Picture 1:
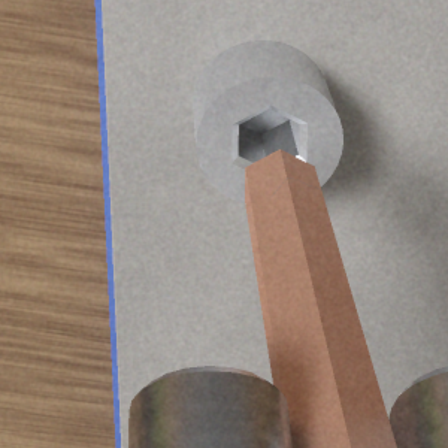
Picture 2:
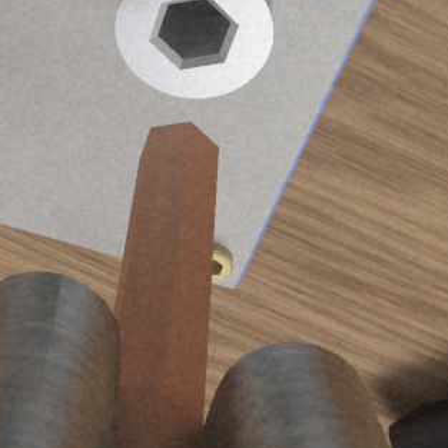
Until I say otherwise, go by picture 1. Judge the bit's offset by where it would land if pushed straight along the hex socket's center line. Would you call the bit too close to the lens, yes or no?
Yes
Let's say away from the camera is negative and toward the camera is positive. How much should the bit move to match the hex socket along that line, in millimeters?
-5 mm
